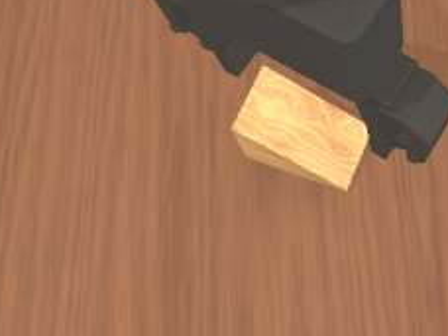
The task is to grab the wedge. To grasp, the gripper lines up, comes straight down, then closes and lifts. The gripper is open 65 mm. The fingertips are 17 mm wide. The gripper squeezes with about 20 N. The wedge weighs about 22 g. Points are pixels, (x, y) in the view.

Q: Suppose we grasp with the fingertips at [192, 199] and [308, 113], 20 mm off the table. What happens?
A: A finger hits the wedge on the way in.
